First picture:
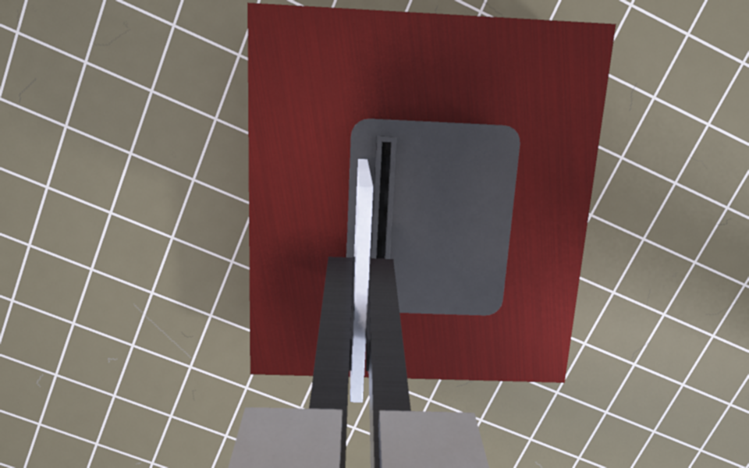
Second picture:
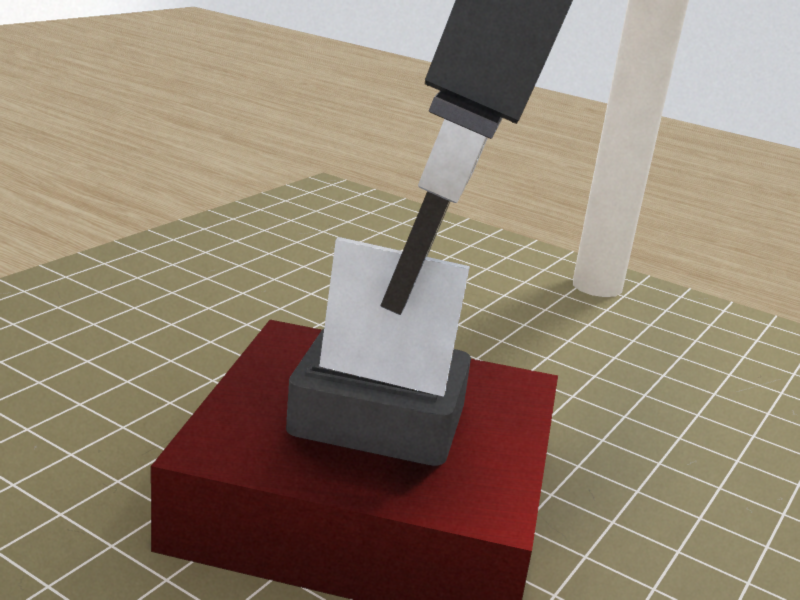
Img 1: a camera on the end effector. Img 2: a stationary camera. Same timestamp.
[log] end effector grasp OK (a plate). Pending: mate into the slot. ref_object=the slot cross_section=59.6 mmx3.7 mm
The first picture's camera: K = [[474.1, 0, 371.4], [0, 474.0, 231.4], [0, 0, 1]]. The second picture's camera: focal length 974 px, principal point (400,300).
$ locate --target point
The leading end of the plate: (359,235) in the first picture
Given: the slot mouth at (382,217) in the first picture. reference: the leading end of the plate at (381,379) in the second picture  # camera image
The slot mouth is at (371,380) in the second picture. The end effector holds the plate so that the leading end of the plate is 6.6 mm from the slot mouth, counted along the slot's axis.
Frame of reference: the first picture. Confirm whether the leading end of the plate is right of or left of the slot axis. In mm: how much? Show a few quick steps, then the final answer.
Leading end at (359,235), slot at (382,217)
Gap along the axis ≈ 6.6 mm
Pushed straight in, it lands at (359,232)
Its miss has a component of 23.4 px left
Scale that way ≈ 2.49 px/mm
Offset = 23.4 / 2.49 = 9.4 mm
So: Left, 9.4 mm
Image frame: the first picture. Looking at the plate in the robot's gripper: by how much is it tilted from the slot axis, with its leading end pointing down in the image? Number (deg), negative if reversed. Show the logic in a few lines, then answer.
Leading end at (359,235)
50 mm back along its center line: (360,281)
If it were straight, that would be at (360,273)
The difference has a component of 7.6 px down in the image
At about 3.35 px/mm, that's 7.6 / 3.35 = 2.3 mm
Its back end leans asin(2.3 / 50) = 3° that way, so its leading end points up in the image
So: -3
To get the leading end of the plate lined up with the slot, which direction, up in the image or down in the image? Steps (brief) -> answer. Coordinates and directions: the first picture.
Leading end at (359,235), slot at (382,217)
Gap along the axis ≈ 6.6 mm
Pushed straight in, it lands at (359,232)
Its miss has a component of 14.5 px down in the image
Scale that way ≈ 2.45 px/mm
Offset = 14.5 / 2.45 = 5.9 mm
So: Up
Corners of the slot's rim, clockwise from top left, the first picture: (381,141), (391,142), (383,288), (374,288)
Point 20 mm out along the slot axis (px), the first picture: (385,227)
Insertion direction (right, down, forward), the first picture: [-0.03, -0.21, 0.98]
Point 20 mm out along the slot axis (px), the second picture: (375,343)
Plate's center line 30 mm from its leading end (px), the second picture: (391,322)
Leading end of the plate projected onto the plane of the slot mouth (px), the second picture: (380,392)
